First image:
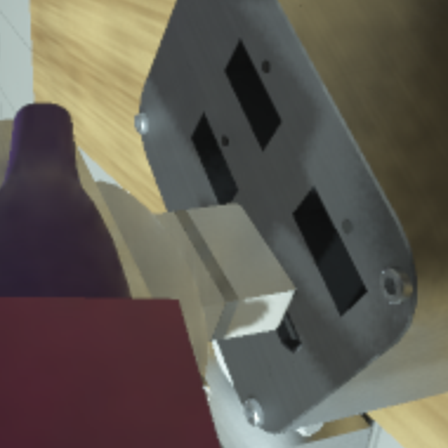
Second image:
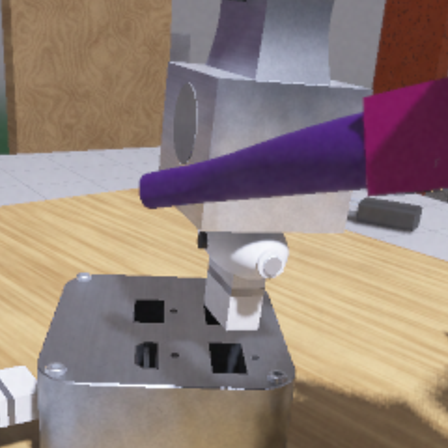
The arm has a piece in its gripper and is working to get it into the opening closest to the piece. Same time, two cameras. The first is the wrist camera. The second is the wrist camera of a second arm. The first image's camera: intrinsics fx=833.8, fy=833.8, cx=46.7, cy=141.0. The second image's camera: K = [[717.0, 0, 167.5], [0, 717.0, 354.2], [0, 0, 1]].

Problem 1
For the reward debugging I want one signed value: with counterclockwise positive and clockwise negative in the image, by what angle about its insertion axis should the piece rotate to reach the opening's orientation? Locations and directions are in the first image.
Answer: -15°
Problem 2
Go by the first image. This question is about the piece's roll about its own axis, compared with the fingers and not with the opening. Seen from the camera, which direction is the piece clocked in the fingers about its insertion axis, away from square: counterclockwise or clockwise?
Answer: clockwise
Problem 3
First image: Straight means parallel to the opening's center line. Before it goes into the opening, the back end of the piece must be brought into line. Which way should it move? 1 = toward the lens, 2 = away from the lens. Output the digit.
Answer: 2
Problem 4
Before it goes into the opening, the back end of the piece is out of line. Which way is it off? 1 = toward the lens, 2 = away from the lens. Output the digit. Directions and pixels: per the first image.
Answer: 1
